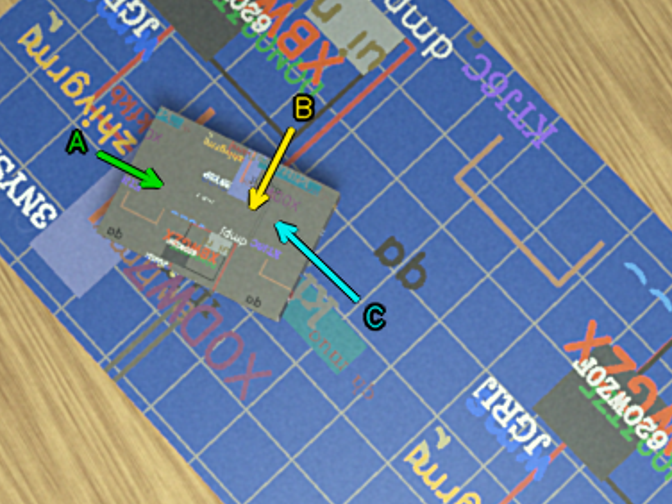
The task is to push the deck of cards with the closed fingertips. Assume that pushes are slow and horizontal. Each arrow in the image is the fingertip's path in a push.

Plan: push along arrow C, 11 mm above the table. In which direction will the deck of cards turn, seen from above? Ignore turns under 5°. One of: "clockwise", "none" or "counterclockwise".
counterclockwise
